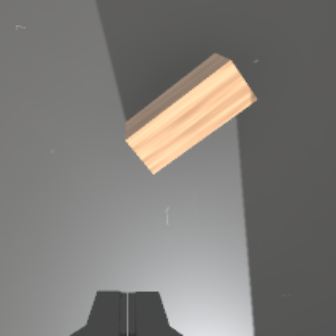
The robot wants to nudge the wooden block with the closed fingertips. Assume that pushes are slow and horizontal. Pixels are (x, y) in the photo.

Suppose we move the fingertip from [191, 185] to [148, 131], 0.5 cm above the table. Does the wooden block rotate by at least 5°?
Yes
